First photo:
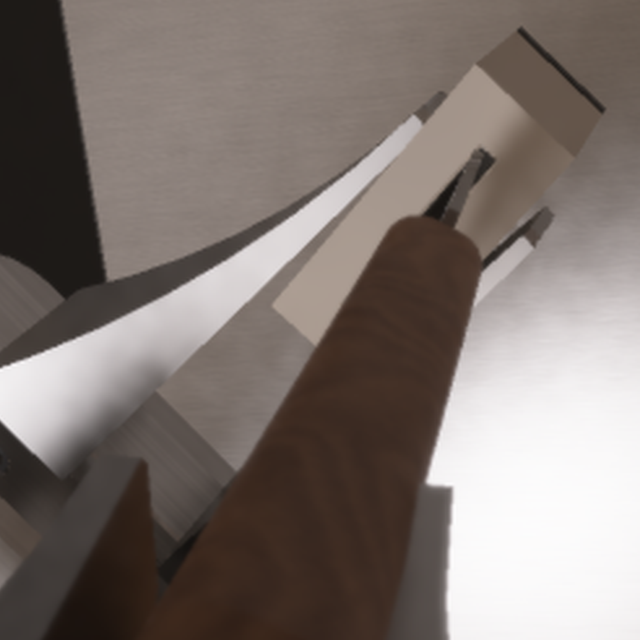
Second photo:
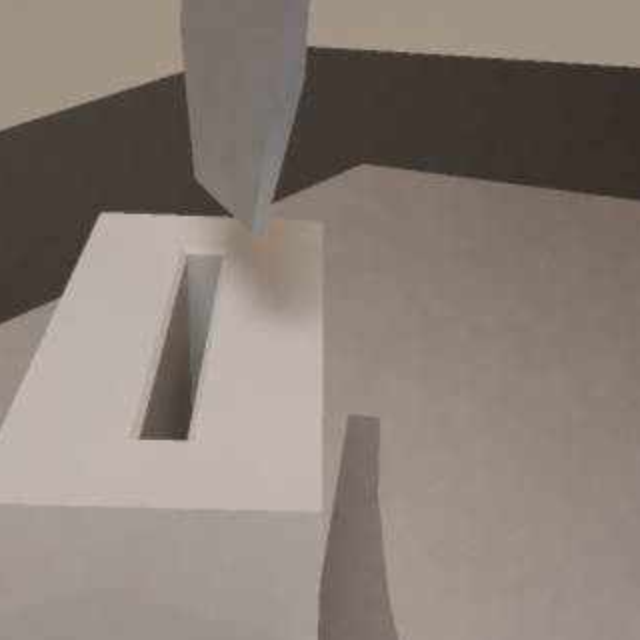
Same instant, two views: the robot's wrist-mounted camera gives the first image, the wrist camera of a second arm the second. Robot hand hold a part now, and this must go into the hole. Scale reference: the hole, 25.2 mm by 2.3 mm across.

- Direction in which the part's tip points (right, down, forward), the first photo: [0.05, -0.37, 0.93]
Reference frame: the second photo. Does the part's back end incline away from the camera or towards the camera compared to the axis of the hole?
Away
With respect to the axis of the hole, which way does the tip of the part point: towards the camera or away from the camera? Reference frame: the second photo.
Towards
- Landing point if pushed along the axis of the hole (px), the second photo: [227, 309]
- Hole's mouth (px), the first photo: [417, 234]
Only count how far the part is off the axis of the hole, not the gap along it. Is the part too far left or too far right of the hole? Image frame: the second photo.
right
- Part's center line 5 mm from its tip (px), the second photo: [230, 109]
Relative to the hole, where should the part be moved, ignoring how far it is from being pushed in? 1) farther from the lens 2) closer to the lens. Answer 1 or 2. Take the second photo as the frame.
2
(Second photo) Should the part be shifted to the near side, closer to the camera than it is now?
Yes
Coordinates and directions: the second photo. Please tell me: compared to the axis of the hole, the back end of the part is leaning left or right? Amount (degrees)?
Right, 3.3°
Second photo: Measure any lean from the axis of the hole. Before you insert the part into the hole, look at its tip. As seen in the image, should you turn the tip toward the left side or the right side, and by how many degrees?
The right side, 3.3 degrees
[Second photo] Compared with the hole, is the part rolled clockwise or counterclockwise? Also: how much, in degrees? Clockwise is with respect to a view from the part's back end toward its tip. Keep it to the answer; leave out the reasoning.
Counterclockwise, 15.8°
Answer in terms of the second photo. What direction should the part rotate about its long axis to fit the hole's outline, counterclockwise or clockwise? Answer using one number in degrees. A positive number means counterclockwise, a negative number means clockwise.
-15.8
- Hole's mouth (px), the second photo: [186, 328]
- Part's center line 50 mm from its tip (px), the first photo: [391, 345]
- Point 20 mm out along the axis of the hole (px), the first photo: [378, 279]
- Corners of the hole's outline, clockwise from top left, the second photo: [187, 248], [223, 250], [186, 437], [137, 435]
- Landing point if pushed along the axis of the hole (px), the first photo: [446, 228]
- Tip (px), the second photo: [225, 203]
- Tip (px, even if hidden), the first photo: [436, 241]
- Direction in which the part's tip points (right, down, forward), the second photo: [-0.09, 0.91, 0.40]
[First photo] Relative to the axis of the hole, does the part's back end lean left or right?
Right
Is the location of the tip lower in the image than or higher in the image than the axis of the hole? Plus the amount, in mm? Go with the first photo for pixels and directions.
Higher, 0.9 mm
